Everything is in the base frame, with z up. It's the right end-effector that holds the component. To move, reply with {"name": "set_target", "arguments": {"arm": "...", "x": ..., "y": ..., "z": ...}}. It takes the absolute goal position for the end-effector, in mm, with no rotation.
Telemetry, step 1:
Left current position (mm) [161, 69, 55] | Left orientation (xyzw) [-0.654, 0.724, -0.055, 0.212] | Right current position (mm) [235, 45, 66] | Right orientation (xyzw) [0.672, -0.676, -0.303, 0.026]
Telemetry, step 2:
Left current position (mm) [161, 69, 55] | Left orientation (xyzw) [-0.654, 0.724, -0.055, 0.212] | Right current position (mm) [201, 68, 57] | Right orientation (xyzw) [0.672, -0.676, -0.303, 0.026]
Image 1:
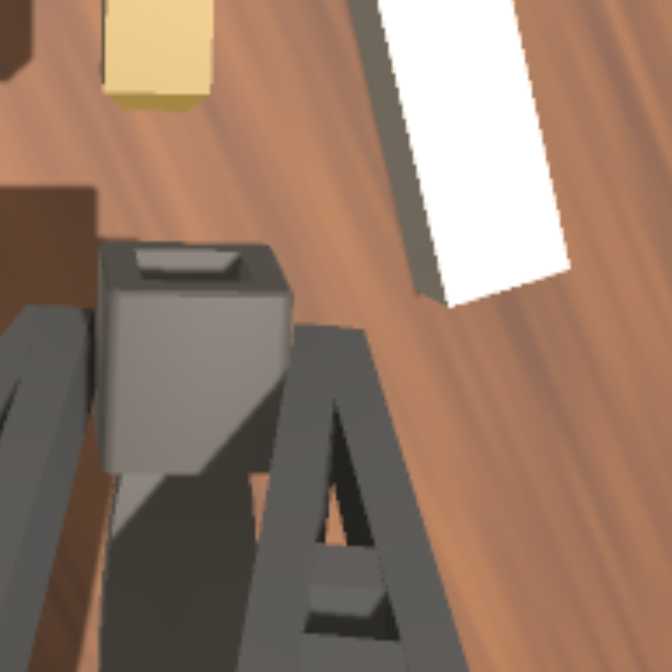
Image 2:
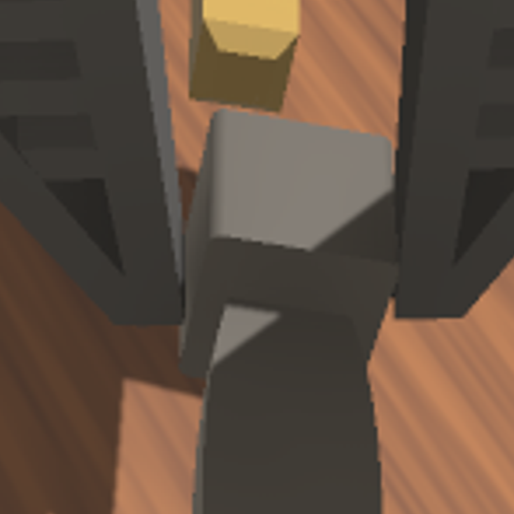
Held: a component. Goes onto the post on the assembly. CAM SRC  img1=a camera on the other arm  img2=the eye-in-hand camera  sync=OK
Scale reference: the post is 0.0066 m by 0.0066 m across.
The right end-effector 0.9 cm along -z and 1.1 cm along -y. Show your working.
Now at [201, 68, 57]
Move by [0, -11, -9]
x: 201 + 0 = 201
y: 68 - 11 = 57
z: 57 - 9 = 48
Final answer: {"name": "set_target", "arguments": {"arm": "right", "x": 201, "y": 57, "z": 48}}
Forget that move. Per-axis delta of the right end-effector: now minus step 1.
[-34, 23, -9]
